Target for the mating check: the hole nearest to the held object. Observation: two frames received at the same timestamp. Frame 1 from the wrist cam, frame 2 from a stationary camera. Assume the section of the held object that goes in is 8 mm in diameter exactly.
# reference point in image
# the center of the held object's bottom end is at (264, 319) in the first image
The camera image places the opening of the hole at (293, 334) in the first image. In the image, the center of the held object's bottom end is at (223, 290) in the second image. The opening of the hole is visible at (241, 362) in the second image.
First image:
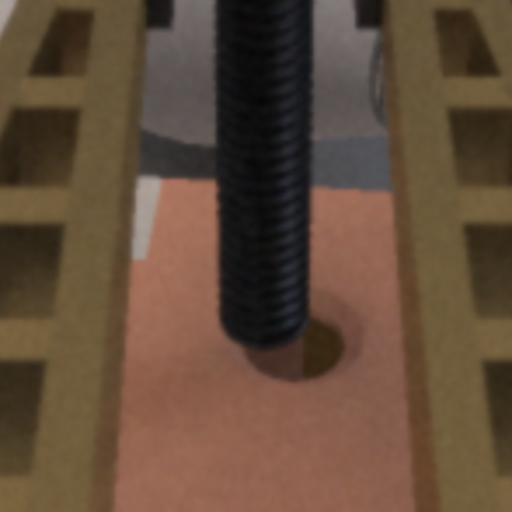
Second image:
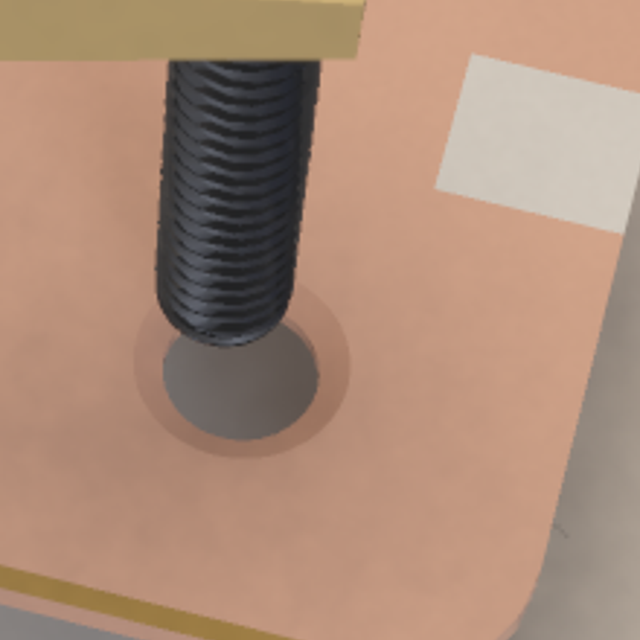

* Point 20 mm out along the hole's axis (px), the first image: (295, 154)
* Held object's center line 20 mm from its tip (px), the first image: (264, 136)
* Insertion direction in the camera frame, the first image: [0.00, 0.87, 0.49]
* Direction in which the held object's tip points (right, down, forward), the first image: [0.00, 0.87, 0.49]
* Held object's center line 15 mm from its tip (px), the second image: (236, 149)
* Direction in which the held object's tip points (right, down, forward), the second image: [-0.02, 0.43, 0.90]
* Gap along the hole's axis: 3.3 mm
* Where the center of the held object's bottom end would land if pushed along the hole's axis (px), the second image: (220, 318)
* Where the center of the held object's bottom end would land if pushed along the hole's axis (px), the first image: (264, 348)
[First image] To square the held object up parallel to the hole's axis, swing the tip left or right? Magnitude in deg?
0°
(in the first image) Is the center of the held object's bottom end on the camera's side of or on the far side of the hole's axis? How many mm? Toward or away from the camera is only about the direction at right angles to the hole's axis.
1.7 mm to the camera's side
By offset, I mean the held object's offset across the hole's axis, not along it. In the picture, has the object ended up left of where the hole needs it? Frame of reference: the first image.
Yes
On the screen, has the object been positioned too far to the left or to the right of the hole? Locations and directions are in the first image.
It has been positioned too far to the left.
